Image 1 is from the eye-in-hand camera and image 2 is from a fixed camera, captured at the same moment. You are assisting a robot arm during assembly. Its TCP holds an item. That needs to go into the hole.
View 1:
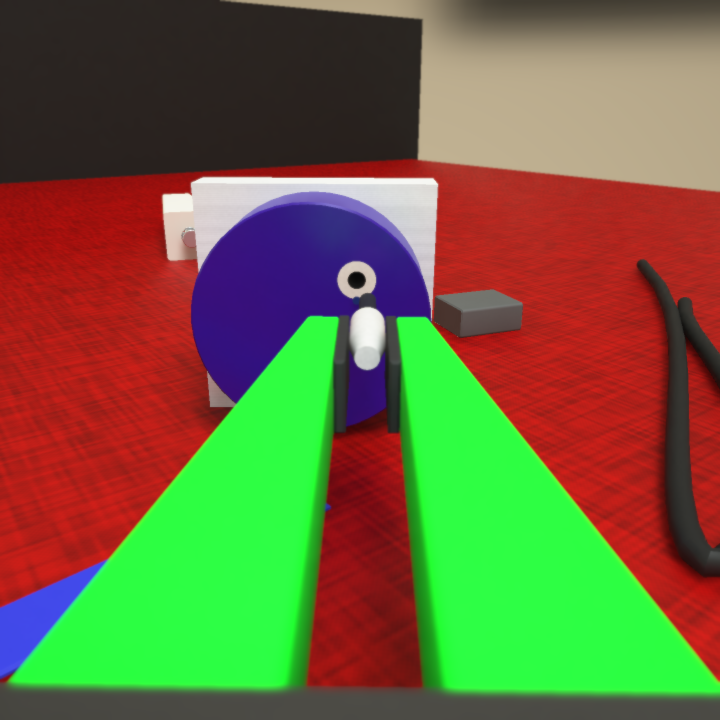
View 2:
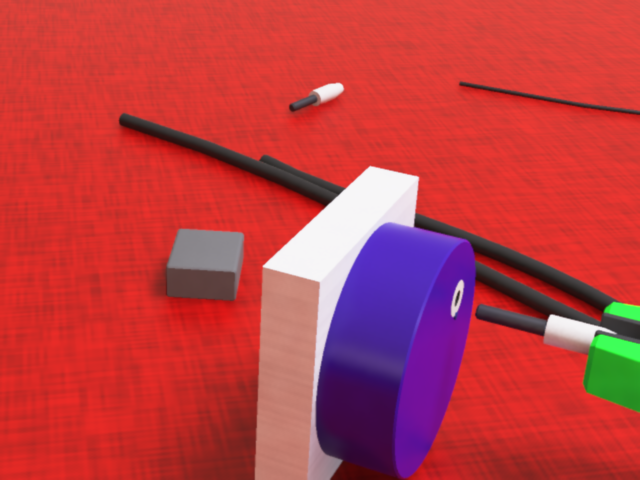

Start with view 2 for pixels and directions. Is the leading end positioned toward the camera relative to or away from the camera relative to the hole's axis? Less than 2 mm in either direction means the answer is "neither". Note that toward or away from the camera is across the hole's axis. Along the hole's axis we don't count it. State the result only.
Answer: away
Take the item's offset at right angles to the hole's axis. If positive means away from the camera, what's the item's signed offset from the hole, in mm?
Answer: +4.2 mm
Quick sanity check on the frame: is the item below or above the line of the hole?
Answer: Below
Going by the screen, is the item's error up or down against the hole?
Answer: The error is down on the screen.
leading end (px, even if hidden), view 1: [367, 300]
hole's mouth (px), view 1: [356, 280]
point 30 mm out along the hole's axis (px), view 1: [354, 317]
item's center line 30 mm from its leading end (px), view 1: [367, 343]
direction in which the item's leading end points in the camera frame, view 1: [0.01, -0.36, 0.93]
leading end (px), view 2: [476, 310]
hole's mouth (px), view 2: [457, 298]
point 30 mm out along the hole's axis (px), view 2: [577, 329]
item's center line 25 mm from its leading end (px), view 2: [576, 336]
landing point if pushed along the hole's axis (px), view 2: [458, 306]
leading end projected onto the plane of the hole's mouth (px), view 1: [367, 294]
